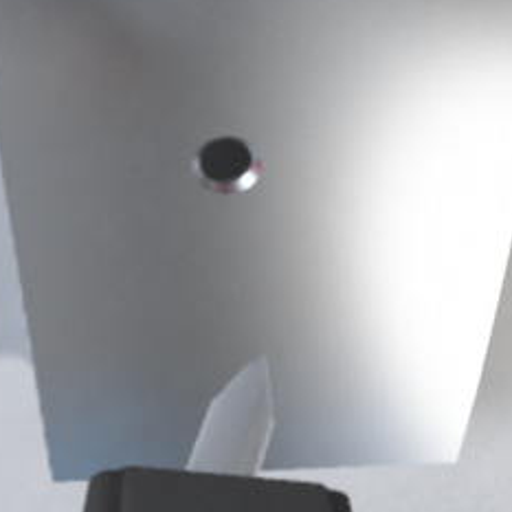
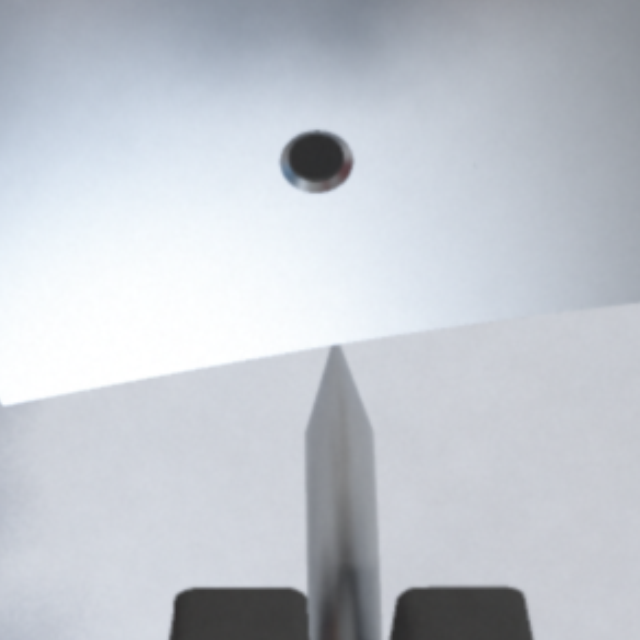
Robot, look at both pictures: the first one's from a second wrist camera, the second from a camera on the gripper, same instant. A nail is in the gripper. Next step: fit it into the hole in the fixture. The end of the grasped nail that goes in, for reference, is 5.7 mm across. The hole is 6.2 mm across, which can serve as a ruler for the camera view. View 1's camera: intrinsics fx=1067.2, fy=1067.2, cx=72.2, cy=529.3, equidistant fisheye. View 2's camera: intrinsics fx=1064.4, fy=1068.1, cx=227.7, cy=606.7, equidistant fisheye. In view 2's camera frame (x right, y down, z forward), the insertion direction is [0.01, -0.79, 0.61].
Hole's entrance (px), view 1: (226, 165)
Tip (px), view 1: (261, 357)
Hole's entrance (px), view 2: (316, 162)
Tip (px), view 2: (335, 346)
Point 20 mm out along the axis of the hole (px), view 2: (328, 263)
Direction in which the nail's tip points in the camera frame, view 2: [0.01, -0.95, 0.32]
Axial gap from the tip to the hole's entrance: 3.3 cm
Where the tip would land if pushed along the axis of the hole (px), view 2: (315, 162)
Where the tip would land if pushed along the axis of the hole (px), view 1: (226, 164)
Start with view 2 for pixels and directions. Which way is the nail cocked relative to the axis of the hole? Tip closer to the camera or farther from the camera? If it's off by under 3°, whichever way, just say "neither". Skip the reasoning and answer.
Closer
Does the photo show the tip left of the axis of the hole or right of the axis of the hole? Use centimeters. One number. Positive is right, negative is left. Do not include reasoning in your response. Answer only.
0.0
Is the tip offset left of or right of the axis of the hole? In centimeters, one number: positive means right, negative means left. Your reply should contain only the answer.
0.0
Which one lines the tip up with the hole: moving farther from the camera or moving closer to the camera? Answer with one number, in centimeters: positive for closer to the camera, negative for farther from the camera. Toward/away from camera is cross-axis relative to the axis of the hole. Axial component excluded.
0.0
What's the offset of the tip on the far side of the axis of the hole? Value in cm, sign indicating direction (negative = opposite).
0.0
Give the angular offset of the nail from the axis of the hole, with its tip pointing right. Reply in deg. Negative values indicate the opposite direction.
3
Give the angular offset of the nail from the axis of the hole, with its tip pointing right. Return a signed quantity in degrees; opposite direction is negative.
3
